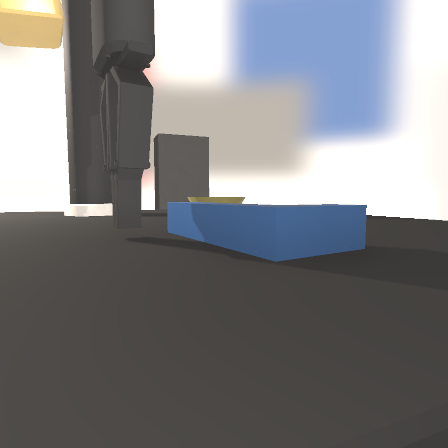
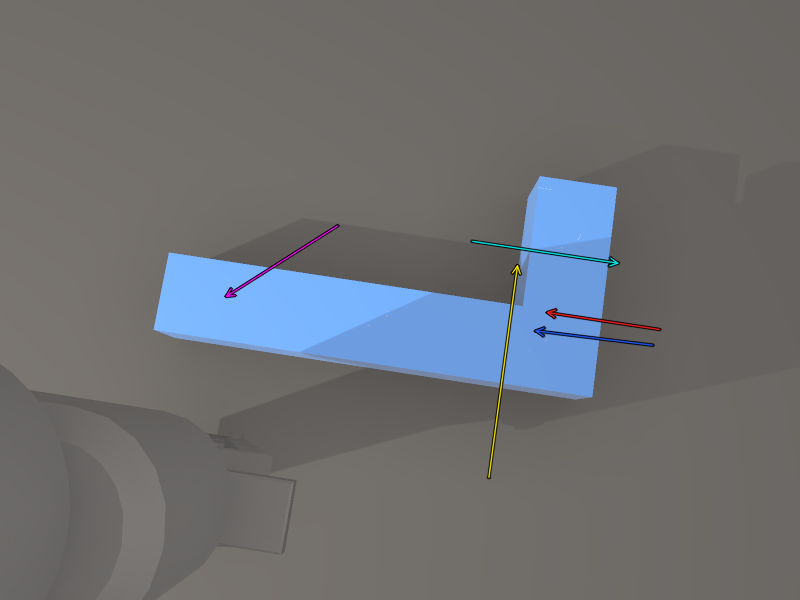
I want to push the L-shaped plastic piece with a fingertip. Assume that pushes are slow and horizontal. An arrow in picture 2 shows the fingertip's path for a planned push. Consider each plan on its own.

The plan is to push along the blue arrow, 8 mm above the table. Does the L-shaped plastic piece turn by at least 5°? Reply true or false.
false

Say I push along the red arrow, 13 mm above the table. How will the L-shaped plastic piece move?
It slides along with almost no turn.

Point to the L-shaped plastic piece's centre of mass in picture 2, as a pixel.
(422, 310)
